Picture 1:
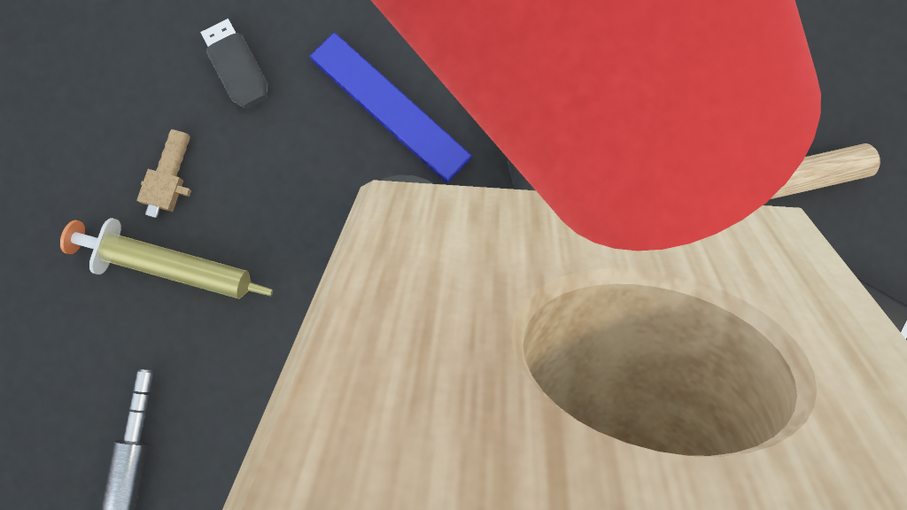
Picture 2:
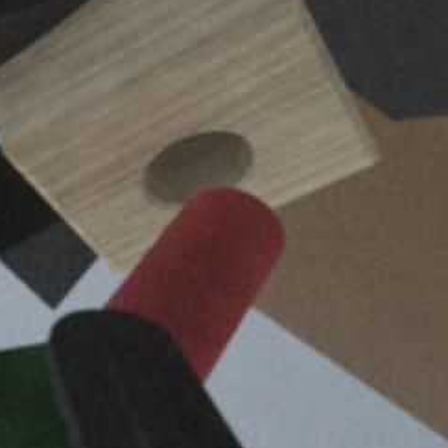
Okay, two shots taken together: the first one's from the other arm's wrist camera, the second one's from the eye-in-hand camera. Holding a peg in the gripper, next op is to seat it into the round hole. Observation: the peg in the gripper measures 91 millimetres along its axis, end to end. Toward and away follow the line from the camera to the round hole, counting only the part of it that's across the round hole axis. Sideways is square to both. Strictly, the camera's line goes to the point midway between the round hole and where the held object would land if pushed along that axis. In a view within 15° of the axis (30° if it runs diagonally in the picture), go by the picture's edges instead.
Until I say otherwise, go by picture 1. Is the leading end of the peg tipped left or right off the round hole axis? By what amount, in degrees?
right, 24°

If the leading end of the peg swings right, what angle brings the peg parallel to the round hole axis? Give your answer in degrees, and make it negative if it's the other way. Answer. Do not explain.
-24

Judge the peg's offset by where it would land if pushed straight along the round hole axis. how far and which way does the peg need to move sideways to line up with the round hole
1.8 mm right

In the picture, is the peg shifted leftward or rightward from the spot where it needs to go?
It's shifted leftward.

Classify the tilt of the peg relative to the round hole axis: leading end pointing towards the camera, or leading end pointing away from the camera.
away

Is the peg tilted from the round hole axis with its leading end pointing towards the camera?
no

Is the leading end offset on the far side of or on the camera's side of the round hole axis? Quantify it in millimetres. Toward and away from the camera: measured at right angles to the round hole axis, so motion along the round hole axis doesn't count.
far side, 0.6 mm

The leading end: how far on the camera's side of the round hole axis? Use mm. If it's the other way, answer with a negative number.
-0.6
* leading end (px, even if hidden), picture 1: [675, 144]
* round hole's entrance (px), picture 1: [657, 345]
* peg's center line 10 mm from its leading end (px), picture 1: [615, 38]
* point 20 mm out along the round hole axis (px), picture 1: [721, 79]
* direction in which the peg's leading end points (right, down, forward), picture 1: [0.55, 0.47, 0.69]
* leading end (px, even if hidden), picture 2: [232, 228]
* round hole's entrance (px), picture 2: [200, 172]
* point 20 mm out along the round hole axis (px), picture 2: [239, 256]
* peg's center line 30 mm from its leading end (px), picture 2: [169, 318]
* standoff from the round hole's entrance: 15.3 mm
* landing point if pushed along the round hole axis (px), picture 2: [202, 165]
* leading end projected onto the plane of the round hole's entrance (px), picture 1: [634, 334]

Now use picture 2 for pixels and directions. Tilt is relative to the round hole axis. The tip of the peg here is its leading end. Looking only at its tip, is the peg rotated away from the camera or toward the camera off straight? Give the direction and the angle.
Away from the camera, 34°

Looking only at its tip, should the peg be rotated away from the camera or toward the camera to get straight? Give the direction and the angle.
Toward the camera, 34°
